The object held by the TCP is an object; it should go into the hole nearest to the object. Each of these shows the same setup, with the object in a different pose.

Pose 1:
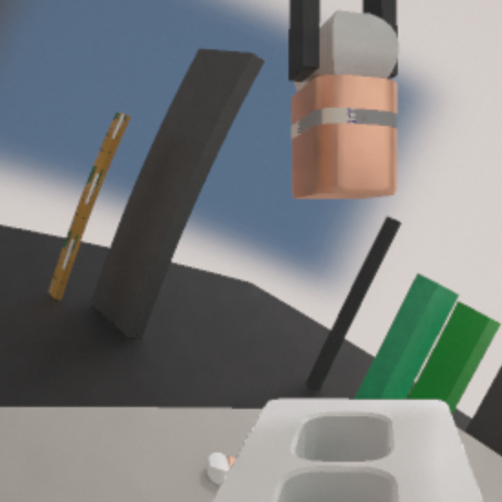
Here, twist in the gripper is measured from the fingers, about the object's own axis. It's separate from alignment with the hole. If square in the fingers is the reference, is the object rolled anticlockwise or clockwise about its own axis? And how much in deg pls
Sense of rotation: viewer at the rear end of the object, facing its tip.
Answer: 0°
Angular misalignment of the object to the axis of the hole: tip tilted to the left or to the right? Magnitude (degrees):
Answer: 0°
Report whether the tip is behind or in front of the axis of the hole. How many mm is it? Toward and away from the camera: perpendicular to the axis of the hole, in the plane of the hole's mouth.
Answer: 2.5 mm behind
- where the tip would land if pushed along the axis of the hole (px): (344, 430)

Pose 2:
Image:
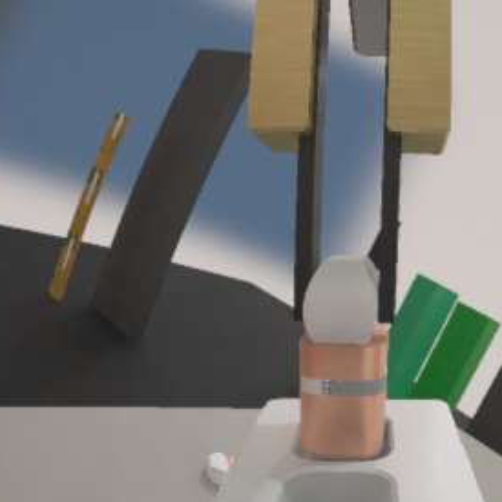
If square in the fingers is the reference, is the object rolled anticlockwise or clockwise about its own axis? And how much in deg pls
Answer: 0°
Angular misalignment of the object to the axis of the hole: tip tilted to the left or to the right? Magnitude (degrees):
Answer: 1° left
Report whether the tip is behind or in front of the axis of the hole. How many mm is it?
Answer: 2.6 mm in front
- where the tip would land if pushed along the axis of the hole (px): (344, 437)

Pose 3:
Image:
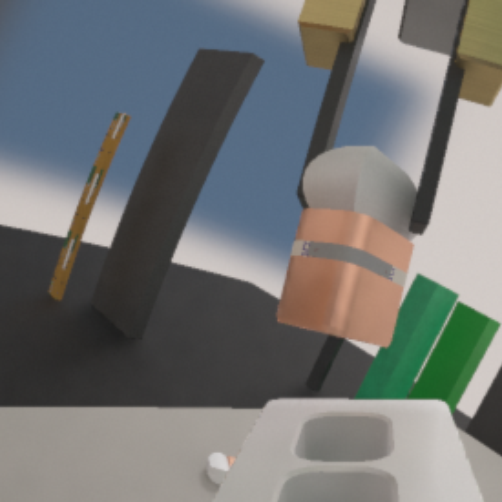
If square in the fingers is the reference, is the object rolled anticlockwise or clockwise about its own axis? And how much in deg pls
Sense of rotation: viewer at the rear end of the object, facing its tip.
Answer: 32° clockwise
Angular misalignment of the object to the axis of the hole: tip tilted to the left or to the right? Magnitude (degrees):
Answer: 14° left
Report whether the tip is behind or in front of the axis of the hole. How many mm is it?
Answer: 3.6 mm in front
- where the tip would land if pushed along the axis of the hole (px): (336, 439)
